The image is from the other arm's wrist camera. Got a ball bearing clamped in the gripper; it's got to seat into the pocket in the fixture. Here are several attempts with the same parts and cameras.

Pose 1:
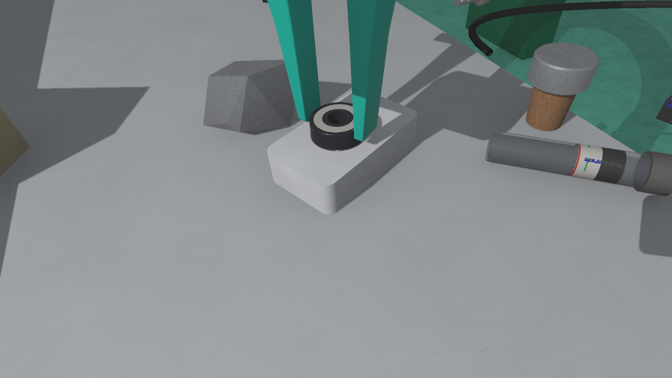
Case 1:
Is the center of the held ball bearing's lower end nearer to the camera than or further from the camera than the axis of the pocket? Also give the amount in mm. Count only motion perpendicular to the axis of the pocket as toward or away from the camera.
0.0 mm

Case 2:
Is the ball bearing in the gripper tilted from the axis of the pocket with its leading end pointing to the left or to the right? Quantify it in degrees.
0.0°
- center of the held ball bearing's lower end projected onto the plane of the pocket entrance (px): (338, 133)

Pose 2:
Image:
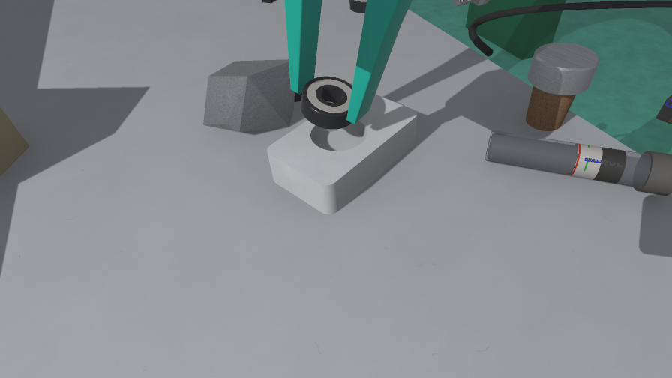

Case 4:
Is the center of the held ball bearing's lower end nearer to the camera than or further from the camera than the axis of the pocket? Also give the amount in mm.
8.1 mm further

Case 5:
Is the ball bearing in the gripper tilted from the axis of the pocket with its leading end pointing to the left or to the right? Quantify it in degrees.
12.5° left
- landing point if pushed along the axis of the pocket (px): (330, 125)

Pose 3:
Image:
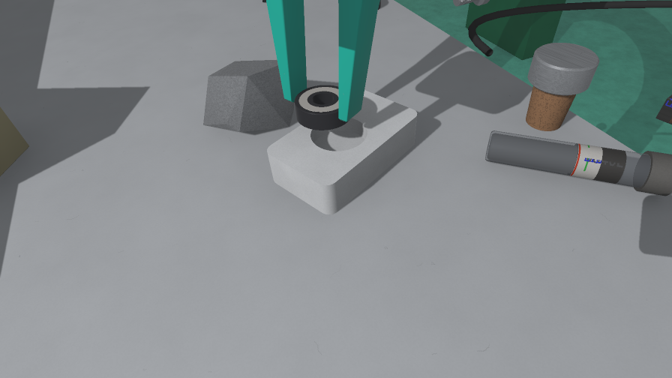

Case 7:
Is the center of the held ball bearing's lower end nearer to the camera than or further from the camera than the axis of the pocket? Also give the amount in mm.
8.5 mm further

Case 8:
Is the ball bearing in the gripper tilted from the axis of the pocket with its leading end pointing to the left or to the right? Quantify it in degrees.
1.3° left
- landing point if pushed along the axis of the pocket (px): (325, 125)

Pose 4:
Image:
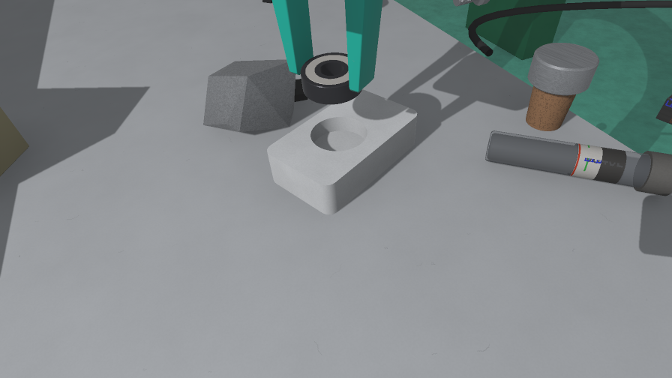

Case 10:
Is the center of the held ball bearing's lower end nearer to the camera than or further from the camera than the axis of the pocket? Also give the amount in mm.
2.7 mm further
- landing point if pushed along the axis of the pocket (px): (336, 130)

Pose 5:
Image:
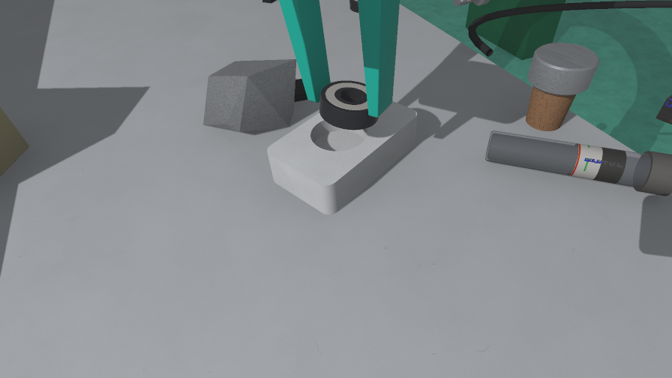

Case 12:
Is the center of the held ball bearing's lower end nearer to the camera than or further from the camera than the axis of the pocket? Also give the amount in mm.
4.7 mm nearer

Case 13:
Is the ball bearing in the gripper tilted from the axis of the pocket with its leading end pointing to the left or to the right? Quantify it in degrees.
8.9° left
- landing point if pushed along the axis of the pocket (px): (350, 137)

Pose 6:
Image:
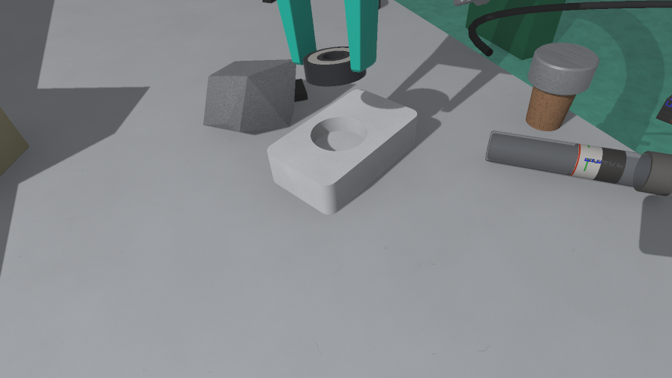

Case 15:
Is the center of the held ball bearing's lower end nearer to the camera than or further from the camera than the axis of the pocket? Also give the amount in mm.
5.0 mm further

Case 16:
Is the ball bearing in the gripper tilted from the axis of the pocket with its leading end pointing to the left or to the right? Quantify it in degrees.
2.4° right
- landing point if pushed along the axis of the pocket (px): (339, 127)

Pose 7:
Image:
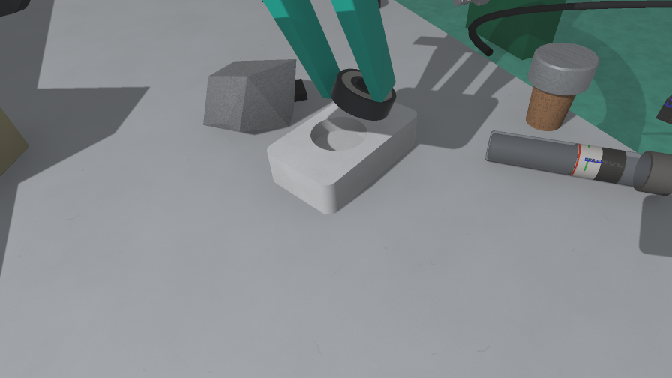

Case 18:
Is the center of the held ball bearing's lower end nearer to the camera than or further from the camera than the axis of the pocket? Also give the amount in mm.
5.9 mm nearer

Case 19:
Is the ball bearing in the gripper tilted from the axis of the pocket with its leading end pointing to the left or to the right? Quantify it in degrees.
21.2° left
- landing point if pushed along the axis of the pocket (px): (361, 138)

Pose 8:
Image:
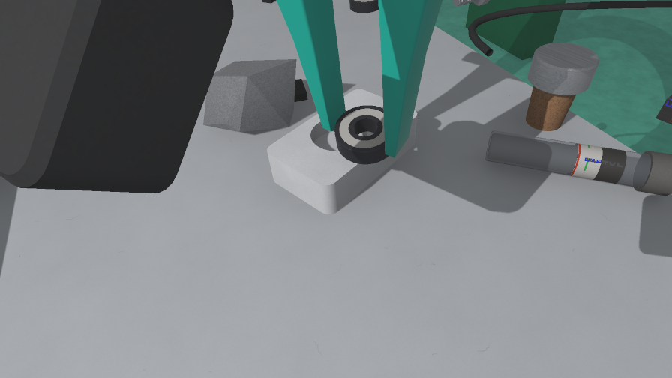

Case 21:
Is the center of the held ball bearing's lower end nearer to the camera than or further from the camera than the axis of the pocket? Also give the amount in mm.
15.6 mm nearer

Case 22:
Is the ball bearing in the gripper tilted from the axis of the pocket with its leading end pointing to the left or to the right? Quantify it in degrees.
3.1° right
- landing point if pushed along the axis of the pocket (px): (366, 149)
